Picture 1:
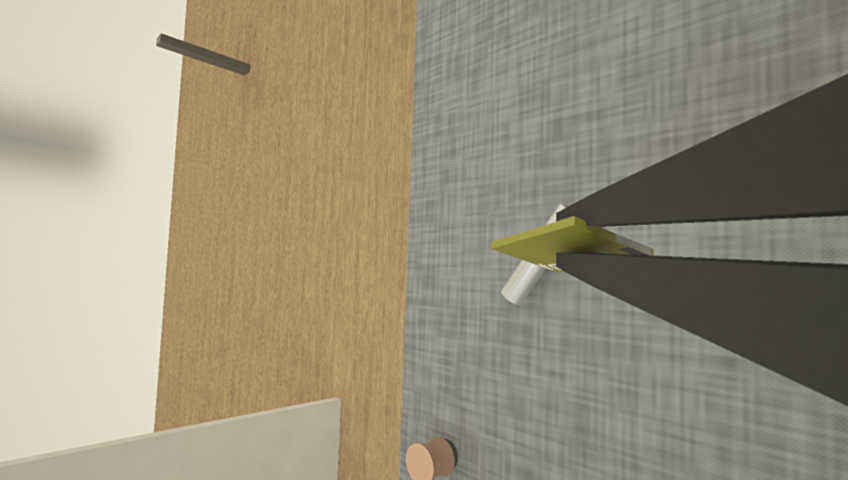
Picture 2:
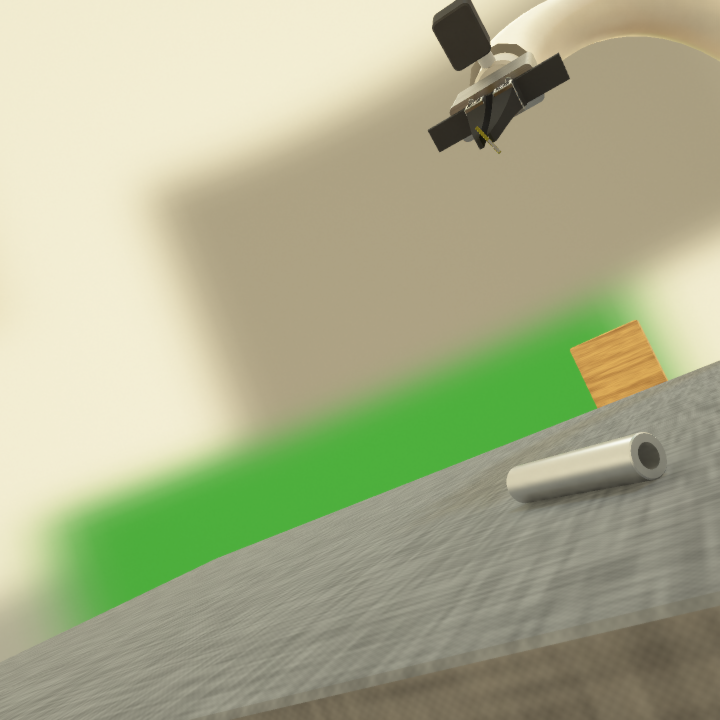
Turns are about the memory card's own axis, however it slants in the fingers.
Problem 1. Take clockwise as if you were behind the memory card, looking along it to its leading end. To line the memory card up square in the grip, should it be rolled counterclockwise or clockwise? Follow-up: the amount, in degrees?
18° counterclockwise
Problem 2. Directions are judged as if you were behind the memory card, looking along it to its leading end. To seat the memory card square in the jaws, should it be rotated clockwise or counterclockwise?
Counterclockwise
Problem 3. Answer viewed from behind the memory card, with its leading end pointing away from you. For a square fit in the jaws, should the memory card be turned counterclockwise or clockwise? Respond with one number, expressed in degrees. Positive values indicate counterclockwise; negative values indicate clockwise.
18
